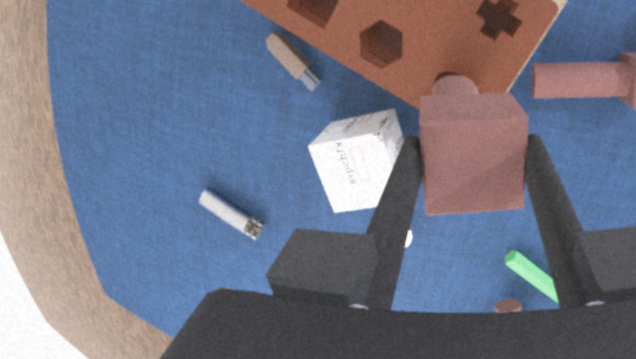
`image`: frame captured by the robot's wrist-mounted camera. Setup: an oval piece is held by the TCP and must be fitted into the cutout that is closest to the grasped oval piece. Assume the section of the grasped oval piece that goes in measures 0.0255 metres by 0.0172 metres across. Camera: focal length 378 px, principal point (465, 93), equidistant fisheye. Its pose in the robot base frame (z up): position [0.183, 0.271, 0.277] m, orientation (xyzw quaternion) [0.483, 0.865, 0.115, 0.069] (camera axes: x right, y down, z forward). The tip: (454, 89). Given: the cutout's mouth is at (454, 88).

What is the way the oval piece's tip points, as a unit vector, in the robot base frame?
[0.05, -0.10, -0.99]

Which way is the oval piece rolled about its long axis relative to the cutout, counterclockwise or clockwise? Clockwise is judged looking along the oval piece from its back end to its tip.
counterclockwise

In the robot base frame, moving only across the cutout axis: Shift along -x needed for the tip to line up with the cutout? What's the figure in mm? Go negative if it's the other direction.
0.0

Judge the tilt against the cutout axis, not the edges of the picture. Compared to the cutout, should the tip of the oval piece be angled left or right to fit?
Right.

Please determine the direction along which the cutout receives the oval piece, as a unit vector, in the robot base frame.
[0.00, 0.00, -1.00]

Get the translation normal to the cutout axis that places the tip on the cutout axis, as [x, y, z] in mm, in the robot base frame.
[0.0, 0.0, 0.0]

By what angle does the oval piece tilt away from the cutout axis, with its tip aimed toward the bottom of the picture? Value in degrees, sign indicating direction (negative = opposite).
-1

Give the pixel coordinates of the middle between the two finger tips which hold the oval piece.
(472, 156)

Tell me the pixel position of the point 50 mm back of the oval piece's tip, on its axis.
(461, 117)

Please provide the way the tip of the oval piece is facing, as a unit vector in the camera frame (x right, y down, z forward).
[-0.10, -0.28, 0.96]
